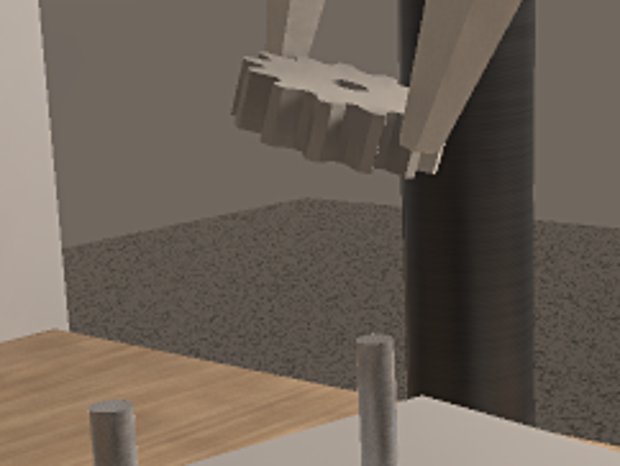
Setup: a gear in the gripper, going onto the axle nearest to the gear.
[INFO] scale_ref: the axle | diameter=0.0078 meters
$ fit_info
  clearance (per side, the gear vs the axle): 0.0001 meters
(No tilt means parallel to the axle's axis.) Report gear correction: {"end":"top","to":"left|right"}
{"end":"top","to":"left"}

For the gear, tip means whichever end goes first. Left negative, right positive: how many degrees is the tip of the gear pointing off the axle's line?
-17°

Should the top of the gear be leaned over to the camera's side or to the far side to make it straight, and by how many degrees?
To the far side, 7 degrees.

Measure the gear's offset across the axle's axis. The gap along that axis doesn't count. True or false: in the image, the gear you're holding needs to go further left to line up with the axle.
False

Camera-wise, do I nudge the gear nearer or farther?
nearer

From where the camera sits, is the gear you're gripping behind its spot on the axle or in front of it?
Behind
